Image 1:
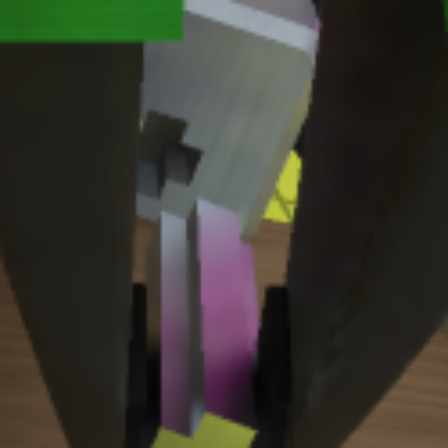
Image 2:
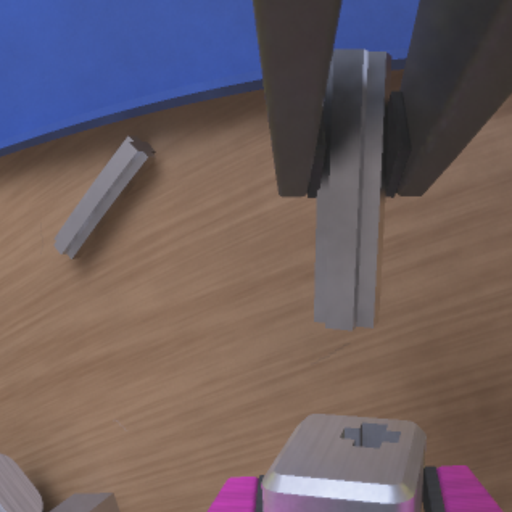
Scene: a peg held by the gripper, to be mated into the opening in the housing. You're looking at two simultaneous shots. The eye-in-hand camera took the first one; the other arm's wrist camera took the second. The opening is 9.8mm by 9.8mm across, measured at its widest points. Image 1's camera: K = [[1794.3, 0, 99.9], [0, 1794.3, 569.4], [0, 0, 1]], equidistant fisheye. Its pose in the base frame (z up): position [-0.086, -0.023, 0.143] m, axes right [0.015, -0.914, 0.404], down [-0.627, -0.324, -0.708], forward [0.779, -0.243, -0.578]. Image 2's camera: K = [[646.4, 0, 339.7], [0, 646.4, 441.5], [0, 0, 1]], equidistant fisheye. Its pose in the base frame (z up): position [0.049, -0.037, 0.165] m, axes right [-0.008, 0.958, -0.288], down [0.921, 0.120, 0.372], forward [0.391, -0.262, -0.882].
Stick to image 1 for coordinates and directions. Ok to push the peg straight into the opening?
Not yet. Swing the peg's tail end 2 deg farther from the camera, pivoting on its leading end. Turn it 3 deg counterclockwise, as seen from its tail end. Move the peg 3.8 mm left and 1.8 mm closer to the camera. Then push it straight in.
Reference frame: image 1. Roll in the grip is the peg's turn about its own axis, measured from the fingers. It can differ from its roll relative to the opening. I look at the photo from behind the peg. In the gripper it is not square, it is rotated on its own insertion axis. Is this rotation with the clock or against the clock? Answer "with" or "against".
with
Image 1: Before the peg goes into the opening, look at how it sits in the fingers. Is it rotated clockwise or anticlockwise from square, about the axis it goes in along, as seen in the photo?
It's rotated clockwise from square.
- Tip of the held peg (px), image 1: (198, 246)
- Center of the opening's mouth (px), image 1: (153, 155)
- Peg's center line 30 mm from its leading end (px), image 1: (203, 395)
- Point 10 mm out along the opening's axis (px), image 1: (156, 193)
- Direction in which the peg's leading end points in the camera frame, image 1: [0.03, -0.57, 0.82]
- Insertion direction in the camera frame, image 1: [0.00, -0.60, 0.80]
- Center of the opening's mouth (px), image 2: (370, 435)
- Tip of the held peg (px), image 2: (346, 321)
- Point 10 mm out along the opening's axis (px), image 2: (371, 379)
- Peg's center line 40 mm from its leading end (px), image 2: (356, 66)
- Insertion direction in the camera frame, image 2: [0.00, 0.91, 0.42]
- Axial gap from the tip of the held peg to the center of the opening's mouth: 19.4 mm
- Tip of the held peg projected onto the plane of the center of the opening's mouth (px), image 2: (346, 432)
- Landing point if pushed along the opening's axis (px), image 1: (189, 167)
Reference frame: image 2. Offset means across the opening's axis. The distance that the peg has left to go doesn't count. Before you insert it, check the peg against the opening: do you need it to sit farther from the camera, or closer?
Closer
